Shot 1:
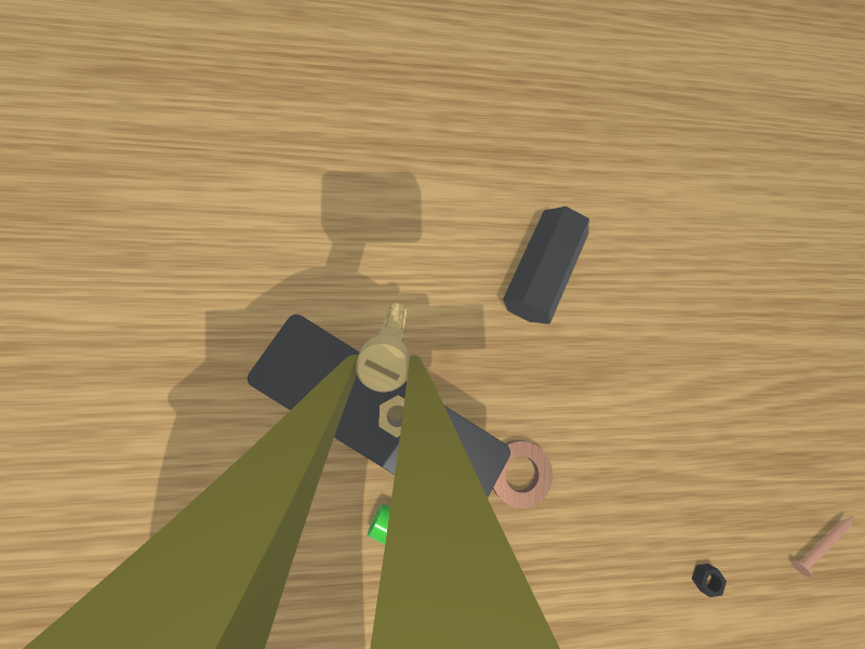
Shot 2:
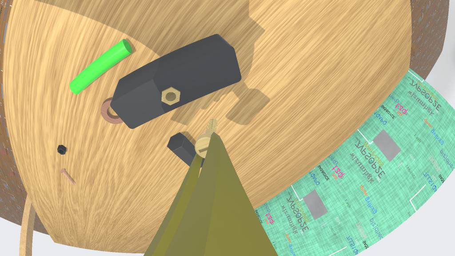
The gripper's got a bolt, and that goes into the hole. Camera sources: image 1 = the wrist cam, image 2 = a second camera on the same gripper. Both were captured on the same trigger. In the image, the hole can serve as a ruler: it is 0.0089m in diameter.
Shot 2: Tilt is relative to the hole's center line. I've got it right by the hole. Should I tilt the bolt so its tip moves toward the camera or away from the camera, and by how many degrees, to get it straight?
Tip toward the camera, 27°

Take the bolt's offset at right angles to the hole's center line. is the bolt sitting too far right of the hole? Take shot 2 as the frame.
yes

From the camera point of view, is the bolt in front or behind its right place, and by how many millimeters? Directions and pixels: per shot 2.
Behind, 30 mm

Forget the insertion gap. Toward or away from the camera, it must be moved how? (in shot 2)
Toward the camera

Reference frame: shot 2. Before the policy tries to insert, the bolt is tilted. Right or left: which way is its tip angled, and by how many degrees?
Right, 14 degrees

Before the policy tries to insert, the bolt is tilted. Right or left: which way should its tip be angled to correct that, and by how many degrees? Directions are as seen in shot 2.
Left, 14 degrees
